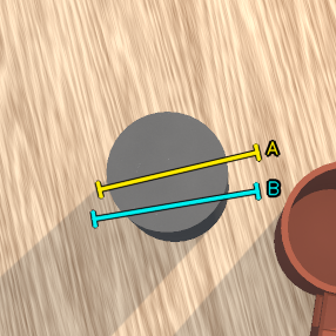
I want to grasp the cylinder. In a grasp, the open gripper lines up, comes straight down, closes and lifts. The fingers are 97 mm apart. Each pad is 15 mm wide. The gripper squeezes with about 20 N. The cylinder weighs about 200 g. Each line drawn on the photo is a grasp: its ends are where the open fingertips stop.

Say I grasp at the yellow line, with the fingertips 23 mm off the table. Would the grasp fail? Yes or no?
No
